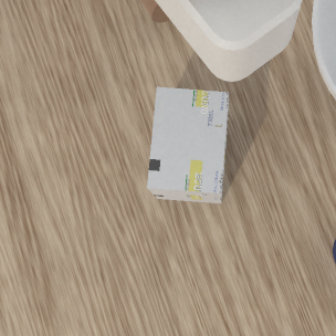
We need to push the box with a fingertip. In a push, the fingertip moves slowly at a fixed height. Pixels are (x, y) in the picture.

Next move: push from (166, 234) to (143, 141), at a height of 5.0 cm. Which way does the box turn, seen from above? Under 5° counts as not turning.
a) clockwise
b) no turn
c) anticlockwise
a
